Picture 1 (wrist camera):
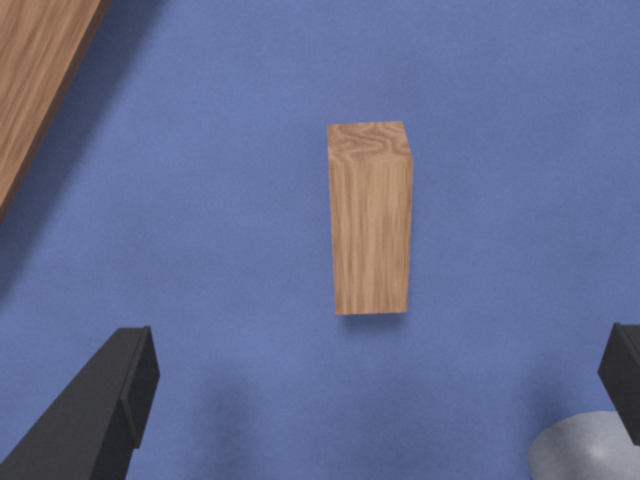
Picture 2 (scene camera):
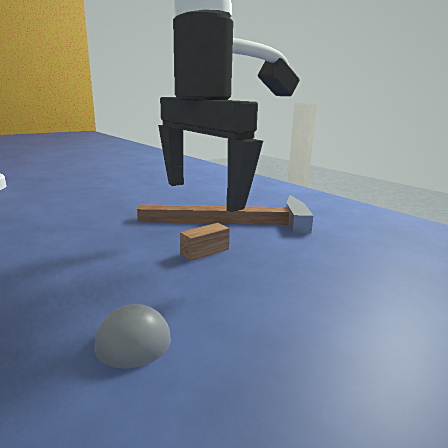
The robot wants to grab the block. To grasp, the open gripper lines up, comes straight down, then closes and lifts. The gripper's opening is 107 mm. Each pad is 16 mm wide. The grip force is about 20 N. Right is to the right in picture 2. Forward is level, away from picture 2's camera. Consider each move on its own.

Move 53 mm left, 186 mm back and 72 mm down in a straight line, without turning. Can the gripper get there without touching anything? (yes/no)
no

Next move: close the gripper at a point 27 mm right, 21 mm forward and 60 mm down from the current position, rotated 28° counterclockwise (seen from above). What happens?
It slips out as the fingers close.

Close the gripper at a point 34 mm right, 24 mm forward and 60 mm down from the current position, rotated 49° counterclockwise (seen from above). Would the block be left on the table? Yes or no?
Yes

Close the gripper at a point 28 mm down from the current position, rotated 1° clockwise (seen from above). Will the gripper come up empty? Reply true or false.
true

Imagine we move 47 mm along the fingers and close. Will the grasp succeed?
Yes.

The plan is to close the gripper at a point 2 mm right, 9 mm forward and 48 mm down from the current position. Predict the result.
It's held firmly, and lifts cleanly.

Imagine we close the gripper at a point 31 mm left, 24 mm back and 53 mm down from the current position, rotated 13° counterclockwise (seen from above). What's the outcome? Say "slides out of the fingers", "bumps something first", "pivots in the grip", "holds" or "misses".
misses

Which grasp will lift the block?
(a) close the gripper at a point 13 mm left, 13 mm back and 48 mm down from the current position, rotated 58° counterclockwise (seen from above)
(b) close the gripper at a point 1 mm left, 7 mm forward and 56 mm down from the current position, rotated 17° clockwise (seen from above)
(b)

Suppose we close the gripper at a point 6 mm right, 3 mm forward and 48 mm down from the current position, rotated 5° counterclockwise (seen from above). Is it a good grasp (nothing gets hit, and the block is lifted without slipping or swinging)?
Yes

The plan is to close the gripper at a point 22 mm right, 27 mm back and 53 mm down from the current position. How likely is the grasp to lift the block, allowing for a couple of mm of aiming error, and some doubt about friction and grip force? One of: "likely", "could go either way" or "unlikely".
likely
